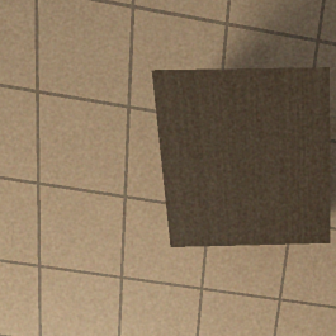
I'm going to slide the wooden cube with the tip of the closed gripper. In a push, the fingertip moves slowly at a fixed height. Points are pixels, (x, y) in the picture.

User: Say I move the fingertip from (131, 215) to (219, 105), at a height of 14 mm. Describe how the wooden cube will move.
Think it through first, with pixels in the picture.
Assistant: In the picture, it goes mostly up.
The center of mass is at (253, 165).
The push's line passes left of the center of mass.
Pushing up, left of the center of mass, turns it clockwise.
Answer: It slides, and turns clockwise by about 30° (seen from above).
